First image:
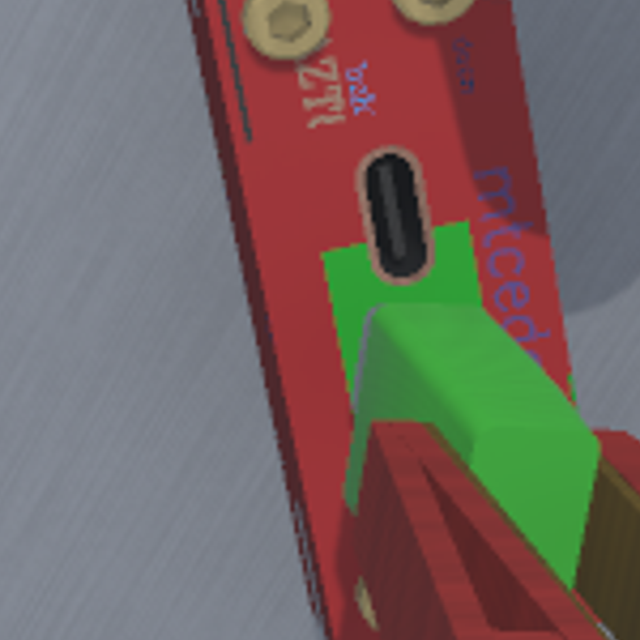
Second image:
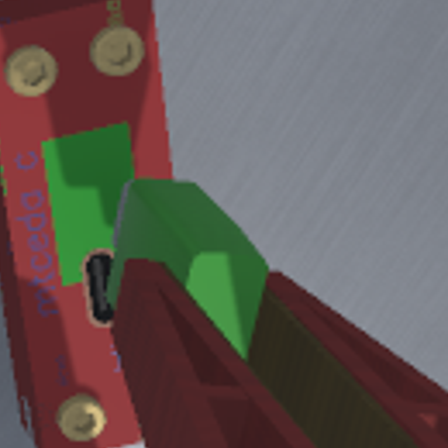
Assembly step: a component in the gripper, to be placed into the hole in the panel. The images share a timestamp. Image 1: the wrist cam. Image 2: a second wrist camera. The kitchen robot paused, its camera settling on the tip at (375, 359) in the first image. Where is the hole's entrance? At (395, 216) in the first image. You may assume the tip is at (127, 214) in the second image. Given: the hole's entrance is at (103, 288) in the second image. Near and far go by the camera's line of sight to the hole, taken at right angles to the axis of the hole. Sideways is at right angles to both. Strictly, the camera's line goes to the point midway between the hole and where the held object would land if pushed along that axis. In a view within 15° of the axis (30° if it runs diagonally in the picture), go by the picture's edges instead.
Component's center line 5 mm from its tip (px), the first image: (401, 392)
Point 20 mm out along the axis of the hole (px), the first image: (493, 342)
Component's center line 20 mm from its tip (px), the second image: (199, 300)
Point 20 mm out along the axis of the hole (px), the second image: (182, 380)
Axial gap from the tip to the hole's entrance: 2 mm
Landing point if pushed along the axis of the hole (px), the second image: (122, 208)
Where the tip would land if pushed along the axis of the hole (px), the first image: (369, 350)
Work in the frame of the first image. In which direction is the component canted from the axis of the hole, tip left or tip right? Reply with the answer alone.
Left
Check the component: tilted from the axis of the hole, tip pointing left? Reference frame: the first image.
Yes
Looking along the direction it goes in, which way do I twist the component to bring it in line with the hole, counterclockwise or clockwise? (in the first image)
Twist it 18° counterclockwise.
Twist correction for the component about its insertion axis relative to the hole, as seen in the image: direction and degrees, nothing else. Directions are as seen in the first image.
counterclockwise 18°
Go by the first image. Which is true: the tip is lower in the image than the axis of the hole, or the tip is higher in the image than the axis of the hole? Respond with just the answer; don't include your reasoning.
Lower
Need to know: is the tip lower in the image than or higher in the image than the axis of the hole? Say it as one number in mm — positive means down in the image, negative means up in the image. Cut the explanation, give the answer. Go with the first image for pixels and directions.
+10
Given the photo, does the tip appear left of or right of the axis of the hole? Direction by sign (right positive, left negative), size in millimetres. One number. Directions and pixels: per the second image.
+7
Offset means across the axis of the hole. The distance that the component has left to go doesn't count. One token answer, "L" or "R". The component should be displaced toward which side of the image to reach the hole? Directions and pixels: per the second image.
L
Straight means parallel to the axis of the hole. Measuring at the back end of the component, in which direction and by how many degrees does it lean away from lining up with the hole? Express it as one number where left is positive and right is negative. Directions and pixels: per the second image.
+3°
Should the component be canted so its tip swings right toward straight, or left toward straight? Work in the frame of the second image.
Left
